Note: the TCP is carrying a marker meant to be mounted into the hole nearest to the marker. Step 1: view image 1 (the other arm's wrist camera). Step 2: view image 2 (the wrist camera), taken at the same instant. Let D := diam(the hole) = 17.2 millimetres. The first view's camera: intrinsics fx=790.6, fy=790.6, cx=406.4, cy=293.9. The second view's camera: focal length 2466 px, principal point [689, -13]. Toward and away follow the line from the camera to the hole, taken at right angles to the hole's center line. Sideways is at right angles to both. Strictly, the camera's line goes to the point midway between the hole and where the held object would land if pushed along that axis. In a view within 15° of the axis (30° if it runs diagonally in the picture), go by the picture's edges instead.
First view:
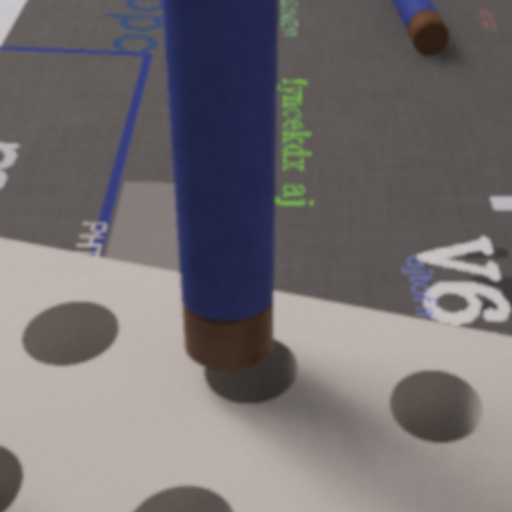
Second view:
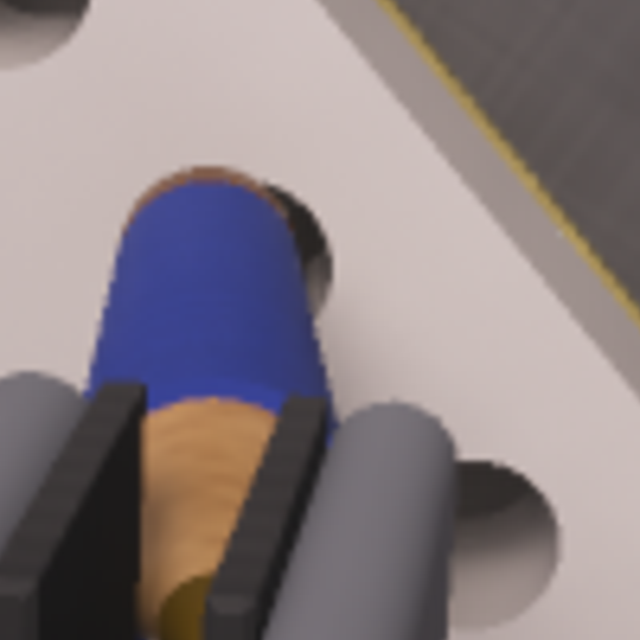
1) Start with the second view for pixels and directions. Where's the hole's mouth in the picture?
[240, 269]

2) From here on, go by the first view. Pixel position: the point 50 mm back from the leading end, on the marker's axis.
[222, 80]

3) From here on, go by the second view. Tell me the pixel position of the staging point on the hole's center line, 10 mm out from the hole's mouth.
[230, 298]

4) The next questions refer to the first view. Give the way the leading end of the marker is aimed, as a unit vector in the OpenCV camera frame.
[-0.11, 0.82, 0.56]

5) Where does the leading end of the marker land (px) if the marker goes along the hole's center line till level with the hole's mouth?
[230, 364]

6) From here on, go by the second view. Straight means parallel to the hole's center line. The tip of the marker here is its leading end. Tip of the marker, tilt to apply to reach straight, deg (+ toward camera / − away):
7°

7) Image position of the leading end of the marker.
[207, 250]

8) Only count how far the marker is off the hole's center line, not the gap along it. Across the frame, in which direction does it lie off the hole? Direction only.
left

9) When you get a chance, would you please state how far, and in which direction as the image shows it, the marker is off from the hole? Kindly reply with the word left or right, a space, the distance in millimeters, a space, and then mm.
left 3 mm

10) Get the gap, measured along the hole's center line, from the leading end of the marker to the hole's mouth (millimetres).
5 mm

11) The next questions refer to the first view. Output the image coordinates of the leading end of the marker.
[229, 347]

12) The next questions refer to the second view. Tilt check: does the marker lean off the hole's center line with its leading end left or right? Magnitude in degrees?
Left, 3°

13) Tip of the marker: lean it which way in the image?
Right

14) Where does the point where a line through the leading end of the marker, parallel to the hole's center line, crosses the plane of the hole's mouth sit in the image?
[212, 237]

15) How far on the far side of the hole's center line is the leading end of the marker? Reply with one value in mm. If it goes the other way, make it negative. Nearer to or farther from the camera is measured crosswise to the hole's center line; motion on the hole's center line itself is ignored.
-2

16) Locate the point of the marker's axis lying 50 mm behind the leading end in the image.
[207, 355]

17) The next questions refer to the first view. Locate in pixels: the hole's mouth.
[251, 368]

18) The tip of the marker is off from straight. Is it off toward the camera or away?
toward

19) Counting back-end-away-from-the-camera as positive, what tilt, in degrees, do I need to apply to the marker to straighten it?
-8 degrees

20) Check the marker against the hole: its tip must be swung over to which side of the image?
Right

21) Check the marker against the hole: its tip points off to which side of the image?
Left
